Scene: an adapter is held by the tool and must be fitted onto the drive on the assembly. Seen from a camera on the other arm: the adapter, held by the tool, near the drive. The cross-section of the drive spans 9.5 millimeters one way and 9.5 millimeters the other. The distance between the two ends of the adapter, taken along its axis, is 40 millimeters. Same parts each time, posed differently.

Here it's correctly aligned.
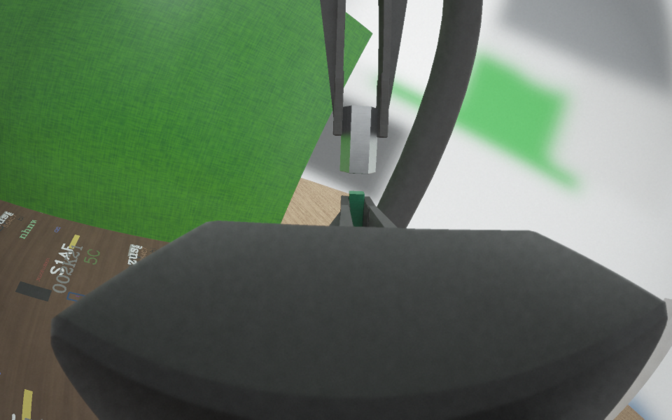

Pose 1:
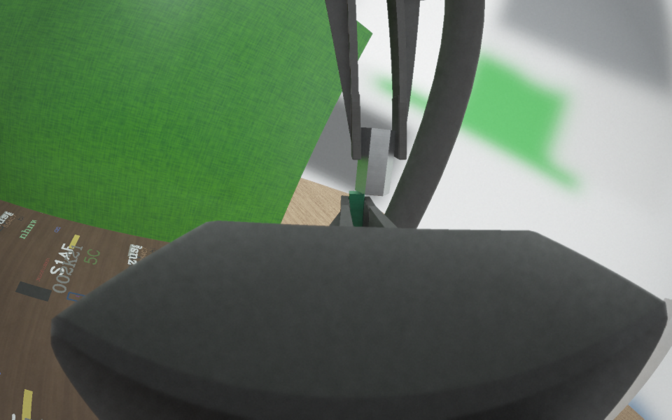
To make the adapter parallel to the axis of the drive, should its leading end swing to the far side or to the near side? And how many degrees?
Near side, 1 degree
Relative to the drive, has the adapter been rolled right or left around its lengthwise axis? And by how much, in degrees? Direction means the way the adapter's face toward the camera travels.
0 degrees
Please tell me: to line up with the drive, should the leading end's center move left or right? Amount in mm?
Left, 9.7 mm
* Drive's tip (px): (356, 192)
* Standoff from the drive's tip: 0.7 mm

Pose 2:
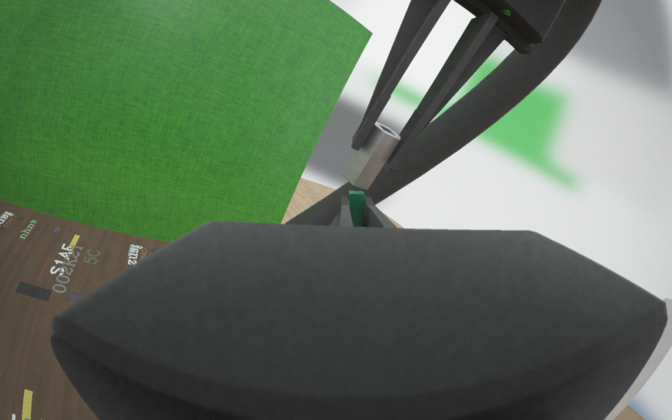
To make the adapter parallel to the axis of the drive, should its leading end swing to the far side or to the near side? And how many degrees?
Near side, 17 degrees
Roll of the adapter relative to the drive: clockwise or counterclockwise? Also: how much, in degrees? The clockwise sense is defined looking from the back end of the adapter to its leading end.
Counterclockwise, 19 degrees
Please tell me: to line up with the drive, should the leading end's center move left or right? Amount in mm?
Right, 0.6 mm
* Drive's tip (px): (356, 192)
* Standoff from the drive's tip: 6.2 mm

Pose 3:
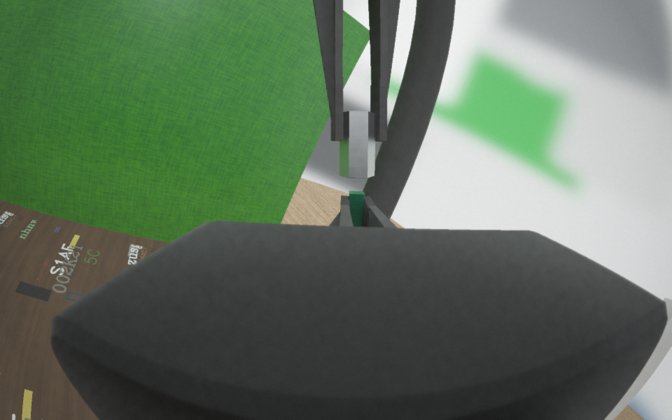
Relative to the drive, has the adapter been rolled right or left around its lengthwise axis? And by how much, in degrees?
Right, 1 degree
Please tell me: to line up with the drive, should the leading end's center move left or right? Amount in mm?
Right, 0.3 mm
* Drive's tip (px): (356, 192)
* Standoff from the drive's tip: 10.3 mm

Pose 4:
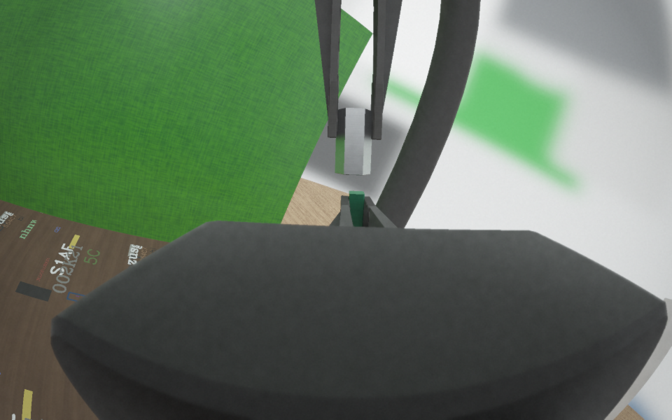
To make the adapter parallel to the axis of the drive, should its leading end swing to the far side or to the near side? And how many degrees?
Far side, 2 degrees
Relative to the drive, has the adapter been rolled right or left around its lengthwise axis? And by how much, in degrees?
0 degrees
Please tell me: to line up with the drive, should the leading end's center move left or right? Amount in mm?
Right, 3.1 mm
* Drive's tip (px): (356, 192)
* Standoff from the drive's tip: 11.7 mm

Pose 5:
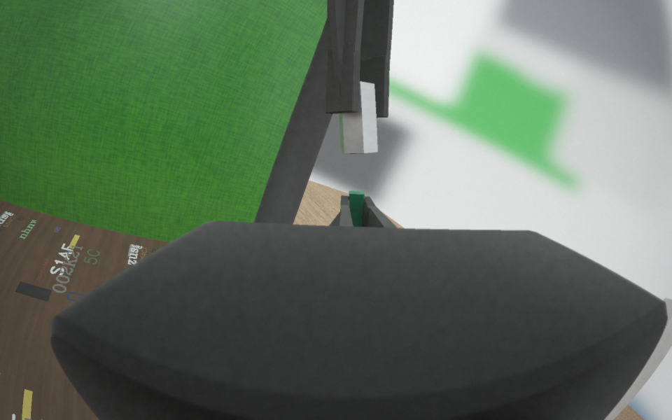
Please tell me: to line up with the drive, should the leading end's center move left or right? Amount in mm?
Left, 0.2 mm
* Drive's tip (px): (356, 192)
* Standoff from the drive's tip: 25.3 mm

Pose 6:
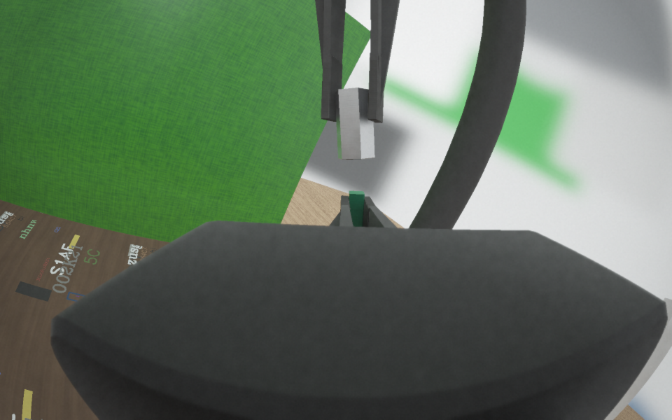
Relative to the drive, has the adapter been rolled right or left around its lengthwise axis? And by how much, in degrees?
Left, 18 degrees
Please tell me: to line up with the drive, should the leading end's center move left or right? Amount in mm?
Right, 1.3 mm
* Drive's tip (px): (356, 192)
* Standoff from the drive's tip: 22.1 mm

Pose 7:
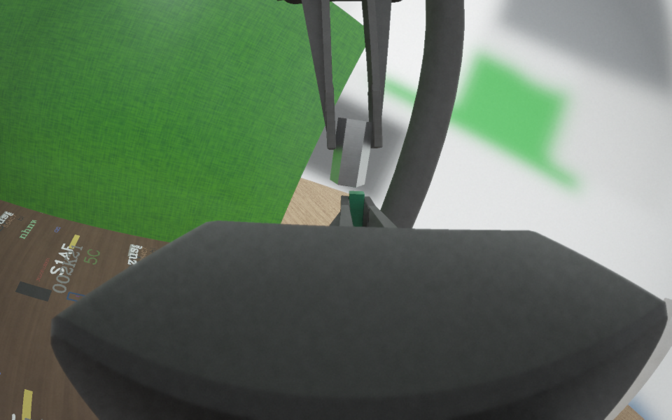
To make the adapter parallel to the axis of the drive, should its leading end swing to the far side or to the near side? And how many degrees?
Near side, 5 degrees
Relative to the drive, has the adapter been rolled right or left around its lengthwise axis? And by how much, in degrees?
Left, 1 degree
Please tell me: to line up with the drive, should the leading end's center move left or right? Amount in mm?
Right, 6.3 mm
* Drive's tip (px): (356, 192)
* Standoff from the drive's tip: 5.8 mm
